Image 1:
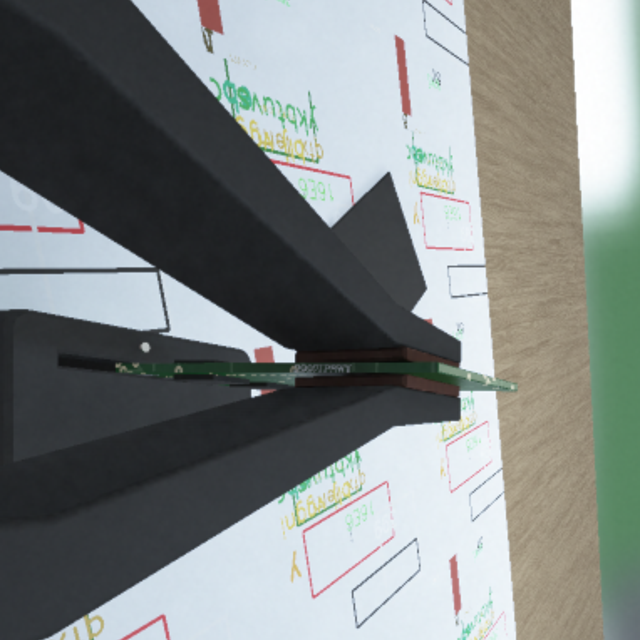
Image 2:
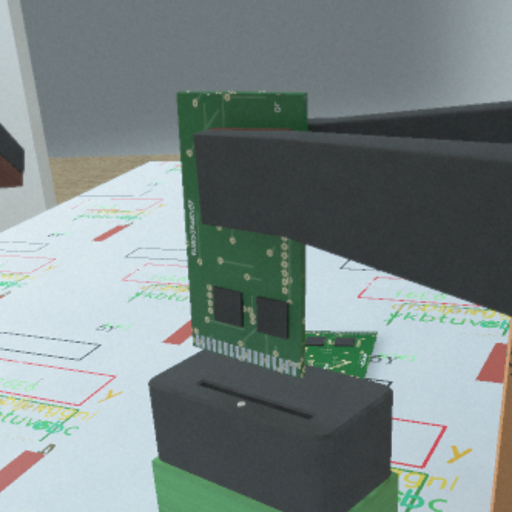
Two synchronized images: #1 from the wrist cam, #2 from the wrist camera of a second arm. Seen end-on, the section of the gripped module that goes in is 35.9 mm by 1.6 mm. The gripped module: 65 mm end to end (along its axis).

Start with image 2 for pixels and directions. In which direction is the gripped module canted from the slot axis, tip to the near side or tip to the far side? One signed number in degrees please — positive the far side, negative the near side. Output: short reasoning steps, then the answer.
If it were straight, the gripped module would be seen about 65° from end-on
It's seen about 65° from end-on
Its back end leans 65 - 65 = 0°
Answer: 0

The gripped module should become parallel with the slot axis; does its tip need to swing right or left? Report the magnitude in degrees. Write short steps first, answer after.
Tip at (245,360)
50 mm back along its center line: (239,161)
If it were straight, that would be at (231,163)
The difference has a component of 8.1 px right
At about 4.45 px/mm, that's 8.1 / 4.45 = 1.8 mm
Its back end leans asin(1.8 / 50) = 2° that way, so its tip points left
Answer: Right, 2°

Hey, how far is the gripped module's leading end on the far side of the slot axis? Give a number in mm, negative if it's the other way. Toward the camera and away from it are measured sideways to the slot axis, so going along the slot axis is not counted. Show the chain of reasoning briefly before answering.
Image 2: tip at (245,360), slot at (252,398)
Image 1: tip at (191,377), slot at (144,369)
Let g be the gap along the axis, d the offset away from image 2's camera, and s the offset to the right in image 2
s ≈ -1.1 mm
In image 2 it looks 9.8 mm out along the axis: 0.89 g + 0.46 d = 9.8
In image 1 it looks 2.0 mm across the axis (down is positive): 0.84 d + 0.55 s = 2.0
Solving: g = 9.4 mm, d = 3.1 mm
Answer: 3.1

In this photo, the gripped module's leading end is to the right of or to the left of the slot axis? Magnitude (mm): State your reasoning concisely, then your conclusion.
Tip at (245,360), slot at (252,398)
Gap along the axis ≈ 9.4 mm
Pushed straight in, it lands at (248,392)
Its miss has a component of 4.3 px left
Scale that way ≈ 3.85 px/mm
Offset = 4.3 / 3.85 = 1.1 mm
Answer: Left, 1.1 mm
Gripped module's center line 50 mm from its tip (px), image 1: (408,378)
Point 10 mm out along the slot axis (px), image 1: (183,368)
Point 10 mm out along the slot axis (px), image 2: (250,363)
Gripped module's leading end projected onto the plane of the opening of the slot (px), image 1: (155,378)

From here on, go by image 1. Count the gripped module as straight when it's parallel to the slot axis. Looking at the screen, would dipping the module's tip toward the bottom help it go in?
Yes

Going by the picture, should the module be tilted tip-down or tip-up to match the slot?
tip-down
